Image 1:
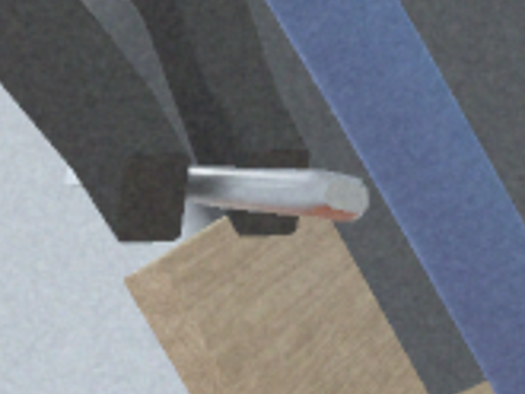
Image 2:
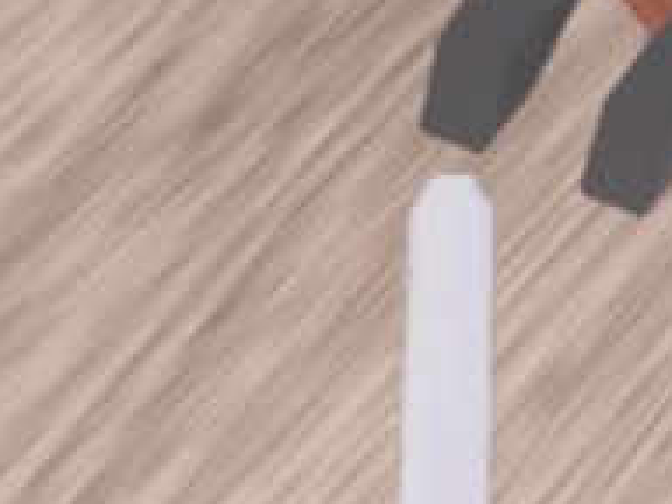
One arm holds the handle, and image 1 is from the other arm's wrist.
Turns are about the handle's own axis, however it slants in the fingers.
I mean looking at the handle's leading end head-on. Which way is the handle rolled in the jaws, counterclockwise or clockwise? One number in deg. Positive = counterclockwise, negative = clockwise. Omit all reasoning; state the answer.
-13
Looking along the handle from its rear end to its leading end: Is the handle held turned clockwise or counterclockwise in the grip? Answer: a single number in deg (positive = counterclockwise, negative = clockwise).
13
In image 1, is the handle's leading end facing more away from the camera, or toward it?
toward
